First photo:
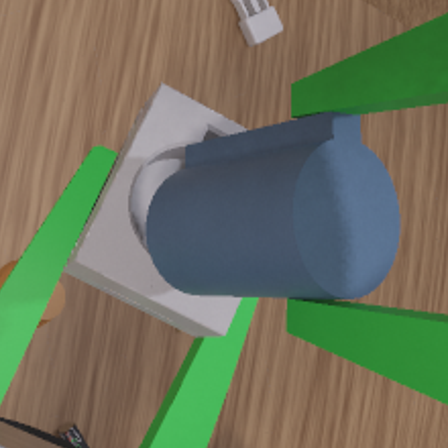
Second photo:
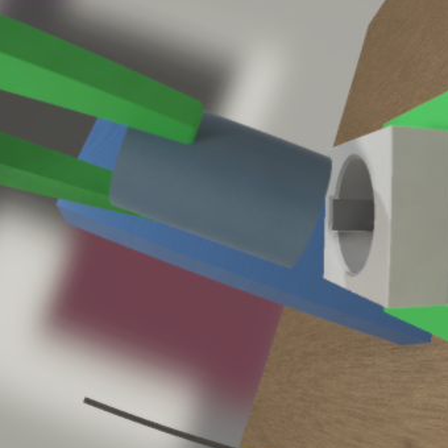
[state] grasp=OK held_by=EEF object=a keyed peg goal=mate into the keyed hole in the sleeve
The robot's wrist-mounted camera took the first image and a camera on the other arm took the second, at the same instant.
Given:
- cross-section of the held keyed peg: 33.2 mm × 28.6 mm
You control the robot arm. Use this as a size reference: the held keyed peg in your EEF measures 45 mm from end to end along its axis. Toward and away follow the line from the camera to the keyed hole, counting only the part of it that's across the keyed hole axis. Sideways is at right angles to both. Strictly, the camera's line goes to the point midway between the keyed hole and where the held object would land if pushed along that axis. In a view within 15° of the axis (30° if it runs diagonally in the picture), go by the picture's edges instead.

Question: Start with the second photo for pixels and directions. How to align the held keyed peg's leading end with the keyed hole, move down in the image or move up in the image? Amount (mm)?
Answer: down, 0.6 mm
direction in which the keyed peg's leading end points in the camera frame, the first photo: [-0.49, 0.07, 0.87]
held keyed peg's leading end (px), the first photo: (199, 231)
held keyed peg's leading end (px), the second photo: (308, 212)
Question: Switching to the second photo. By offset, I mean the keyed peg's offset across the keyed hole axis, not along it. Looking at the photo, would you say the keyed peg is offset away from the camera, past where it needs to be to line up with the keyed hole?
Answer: No
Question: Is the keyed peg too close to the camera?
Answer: Yes.
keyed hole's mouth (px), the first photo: (194, 206)
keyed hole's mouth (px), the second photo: (351, 215)
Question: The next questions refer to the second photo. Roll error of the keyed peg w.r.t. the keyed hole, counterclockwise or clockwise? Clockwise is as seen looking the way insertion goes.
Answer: counterclockwise
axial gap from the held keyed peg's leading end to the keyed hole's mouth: 14.2 mm
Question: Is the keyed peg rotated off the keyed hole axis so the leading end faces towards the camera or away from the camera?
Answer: towards
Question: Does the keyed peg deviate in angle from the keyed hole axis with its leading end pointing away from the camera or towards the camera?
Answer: towards
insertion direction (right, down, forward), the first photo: [-0.18, 0.17, 0.97]
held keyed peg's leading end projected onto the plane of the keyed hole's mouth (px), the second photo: (363, 213)
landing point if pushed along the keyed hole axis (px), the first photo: (181, 239)
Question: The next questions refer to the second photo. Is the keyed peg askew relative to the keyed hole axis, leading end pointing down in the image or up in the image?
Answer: down
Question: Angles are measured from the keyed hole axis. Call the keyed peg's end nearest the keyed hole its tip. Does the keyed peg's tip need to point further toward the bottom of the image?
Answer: No
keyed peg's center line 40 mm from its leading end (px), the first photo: (330, 220)
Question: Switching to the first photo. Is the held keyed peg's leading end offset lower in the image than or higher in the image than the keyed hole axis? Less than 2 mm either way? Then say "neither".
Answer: lower
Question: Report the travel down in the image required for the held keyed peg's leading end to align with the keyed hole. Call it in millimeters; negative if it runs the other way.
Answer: -5.6
